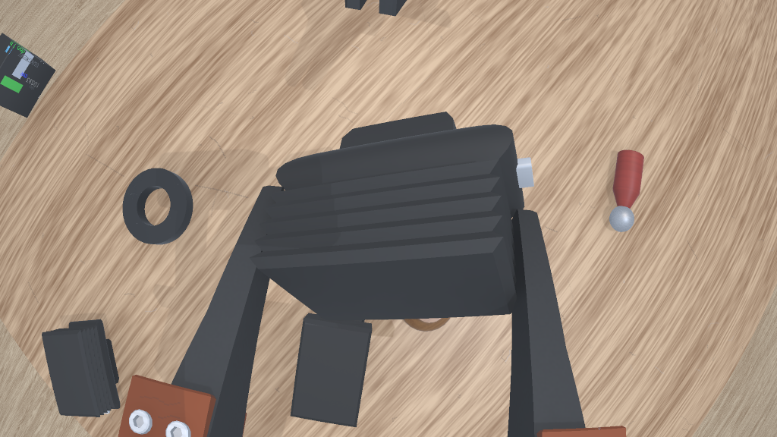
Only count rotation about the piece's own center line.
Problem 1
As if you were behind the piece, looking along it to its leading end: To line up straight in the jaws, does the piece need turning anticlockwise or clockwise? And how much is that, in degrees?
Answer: Clockwise, 21.3 deg
